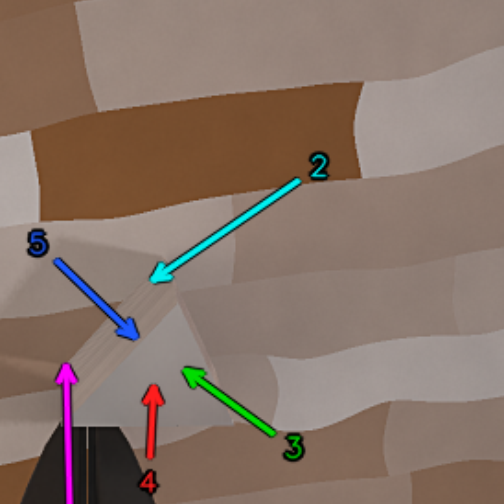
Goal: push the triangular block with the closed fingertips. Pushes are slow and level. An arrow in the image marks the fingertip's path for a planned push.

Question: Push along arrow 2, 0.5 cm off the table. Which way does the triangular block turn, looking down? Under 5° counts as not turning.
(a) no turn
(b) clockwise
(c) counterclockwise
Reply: c

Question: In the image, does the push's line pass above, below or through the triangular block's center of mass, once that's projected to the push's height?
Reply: Above it

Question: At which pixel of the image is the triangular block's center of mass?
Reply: (152, 356)

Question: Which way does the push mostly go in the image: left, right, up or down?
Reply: left
